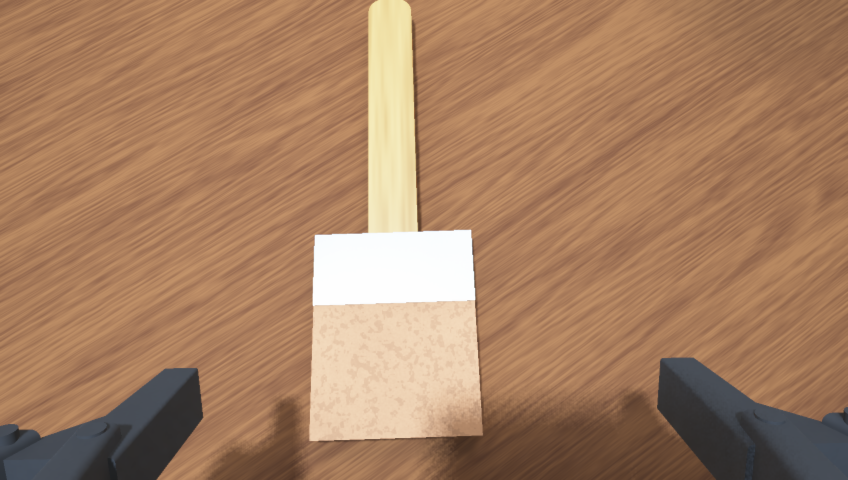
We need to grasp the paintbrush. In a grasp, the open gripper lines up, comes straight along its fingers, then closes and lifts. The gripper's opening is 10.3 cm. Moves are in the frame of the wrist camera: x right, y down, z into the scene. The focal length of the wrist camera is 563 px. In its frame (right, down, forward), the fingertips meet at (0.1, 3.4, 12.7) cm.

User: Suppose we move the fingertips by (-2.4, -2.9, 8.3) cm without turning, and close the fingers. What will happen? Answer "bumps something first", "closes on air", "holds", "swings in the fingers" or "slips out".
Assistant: holds

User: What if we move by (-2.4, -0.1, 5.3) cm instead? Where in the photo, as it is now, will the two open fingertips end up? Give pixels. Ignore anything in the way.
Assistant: (192, 344) and (514, 337)

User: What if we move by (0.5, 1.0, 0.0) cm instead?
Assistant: (222, 439) and (680, 429)

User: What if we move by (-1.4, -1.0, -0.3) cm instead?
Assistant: (129, 352) and (600, 342)

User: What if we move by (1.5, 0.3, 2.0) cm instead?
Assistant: (286, 382) and (682, 374)

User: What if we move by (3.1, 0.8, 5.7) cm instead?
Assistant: (363, 372) and (680, 365)

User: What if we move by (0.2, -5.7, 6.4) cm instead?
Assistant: (281, 173) and (586, 166)

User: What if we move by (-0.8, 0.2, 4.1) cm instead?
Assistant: (226, 363) and (573, 355)
